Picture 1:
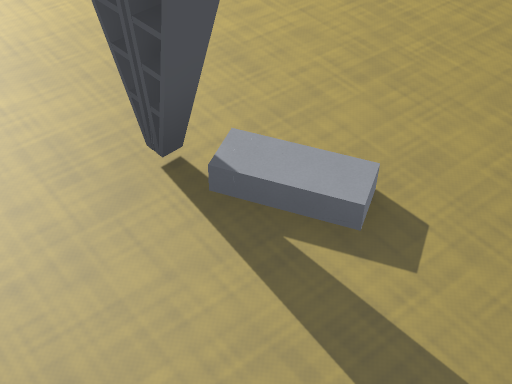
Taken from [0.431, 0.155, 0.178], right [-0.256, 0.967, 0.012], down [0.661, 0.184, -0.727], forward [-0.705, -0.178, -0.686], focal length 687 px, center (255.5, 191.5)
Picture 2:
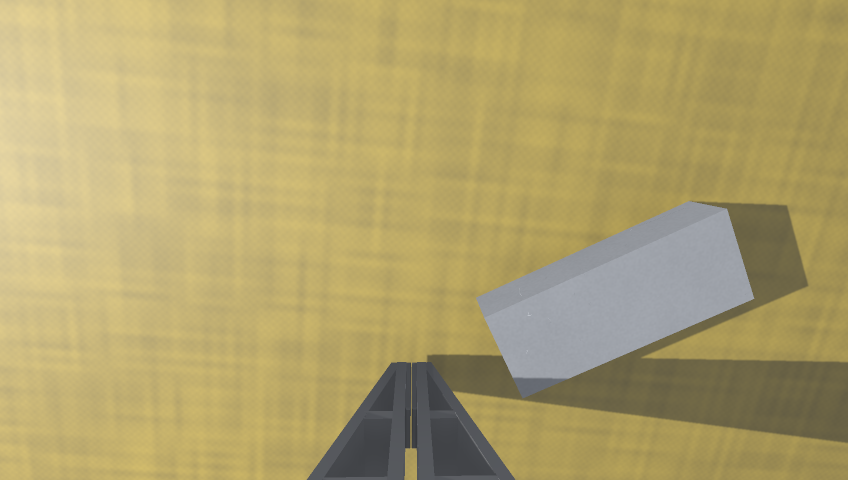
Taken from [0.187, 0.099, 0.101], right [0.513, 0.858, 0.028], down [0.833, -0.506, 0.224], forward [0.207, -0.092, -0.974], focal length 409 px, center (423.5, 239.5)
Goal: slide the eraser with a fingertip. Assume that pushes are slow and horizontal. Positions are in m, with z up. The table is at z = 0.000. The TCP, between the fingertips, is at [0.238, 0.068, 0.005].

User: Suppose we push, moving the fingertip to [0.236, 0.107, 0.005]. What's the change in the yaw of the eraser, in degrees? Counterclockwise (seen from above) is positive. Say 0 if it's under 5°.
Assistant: -13

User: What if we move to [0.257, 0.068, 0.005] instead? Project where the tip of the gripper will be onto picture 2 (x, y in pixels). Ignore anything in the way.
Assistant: [448, 434]

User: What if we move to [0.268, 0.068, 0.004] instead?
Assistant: [468, 461]
